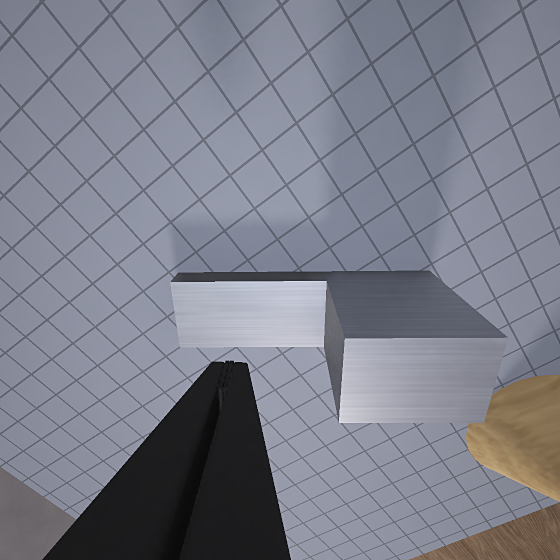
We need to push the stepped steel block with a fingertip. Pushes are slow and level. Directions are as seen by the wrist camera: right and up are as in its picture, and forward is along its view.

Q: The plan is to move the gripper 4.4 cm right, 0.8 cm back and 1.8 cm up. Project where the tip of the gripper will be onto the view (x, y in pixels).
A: (351, 334)

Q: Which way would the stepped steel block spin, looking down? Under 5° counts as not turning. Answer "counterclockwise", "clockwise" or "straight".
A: clockwise

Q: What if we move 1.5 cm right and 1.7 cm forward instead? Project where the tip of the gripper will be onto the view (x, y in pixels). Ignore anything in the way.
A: (270, 366)

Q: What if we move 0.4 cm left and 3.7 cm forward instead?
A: (233, 355)
